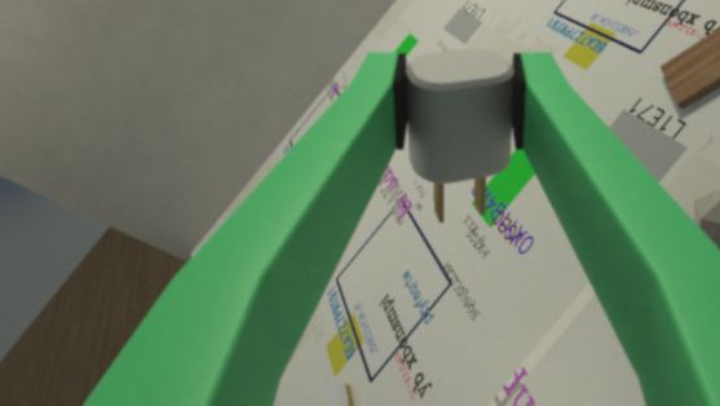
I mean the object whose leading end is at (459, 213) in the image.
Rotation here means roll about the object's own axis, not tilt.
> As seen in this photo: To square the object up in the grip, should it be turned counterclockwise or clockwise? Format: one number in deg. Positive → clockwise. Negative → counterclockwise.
16
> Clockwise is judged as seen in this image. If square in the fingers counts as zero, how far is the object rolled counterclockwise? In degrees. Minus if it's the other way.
16
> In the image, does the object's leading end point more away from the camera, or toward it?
Away
